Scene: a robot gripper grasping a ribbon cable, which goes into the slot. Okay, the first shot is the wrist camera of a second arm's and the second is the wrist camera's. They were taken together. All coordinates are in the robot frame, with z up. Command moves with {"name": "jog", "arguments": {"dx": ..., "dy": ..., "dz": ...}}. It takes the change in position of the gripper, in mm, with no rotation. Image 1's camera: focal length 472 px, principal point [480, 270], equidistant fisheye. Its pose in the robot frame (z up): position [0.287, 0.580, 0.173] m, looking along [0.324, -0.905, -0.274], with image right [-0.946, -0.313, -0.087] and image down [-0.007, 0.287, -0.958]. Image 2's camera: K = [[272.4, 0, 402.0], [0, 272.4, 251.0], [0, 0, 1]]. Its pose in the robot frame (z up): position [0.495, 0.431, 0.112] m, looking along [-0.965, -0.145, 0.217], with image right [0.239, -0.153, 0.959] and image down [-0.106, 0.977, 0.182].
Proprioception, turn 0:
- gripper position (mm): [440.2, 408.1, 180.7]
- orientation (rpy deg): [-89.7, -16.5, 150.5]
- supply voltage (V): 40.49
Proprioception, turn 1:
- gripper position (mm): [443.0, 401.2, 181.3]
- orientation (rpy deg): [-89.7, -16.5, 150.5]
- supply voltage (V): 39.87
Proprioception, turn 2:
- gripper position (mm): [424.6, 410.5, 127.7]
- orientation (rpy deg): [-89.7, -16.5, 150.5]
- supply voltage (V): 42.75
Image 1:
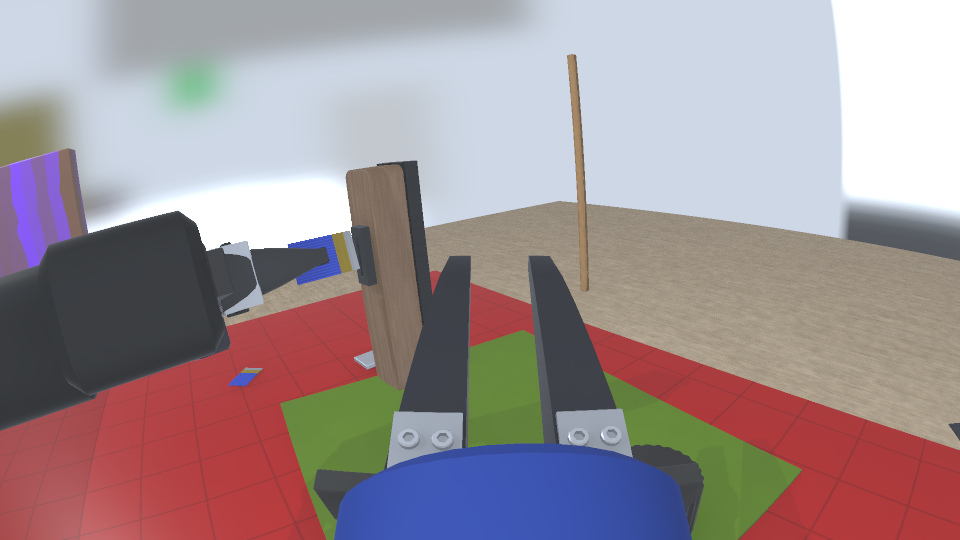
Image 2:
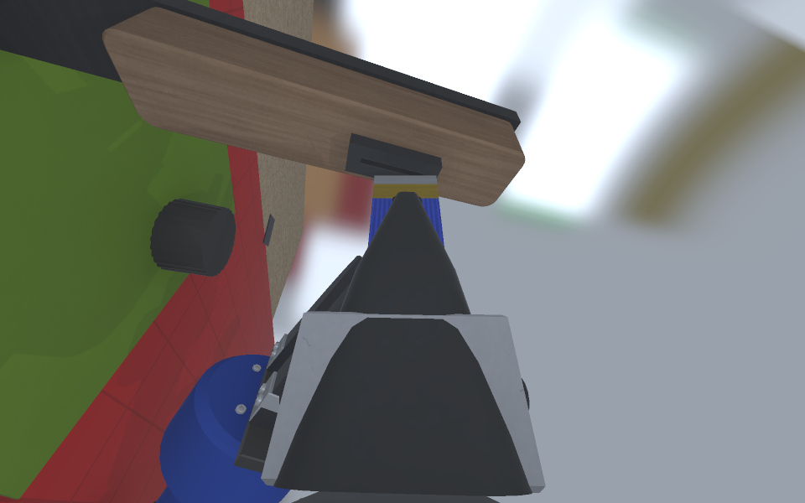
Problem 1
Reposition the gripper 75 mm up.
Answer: {"name": "jog", "arguments": {"dx": 0.0, "dy": 0.0, "dz": 75.0}}
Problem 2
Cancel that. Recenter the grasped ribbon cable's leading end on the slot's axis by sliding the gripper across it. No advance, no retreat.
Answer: {"name": "jog", "arguments": {"dx": 0.1, "dy": 0.0, "dz": -4.0}}
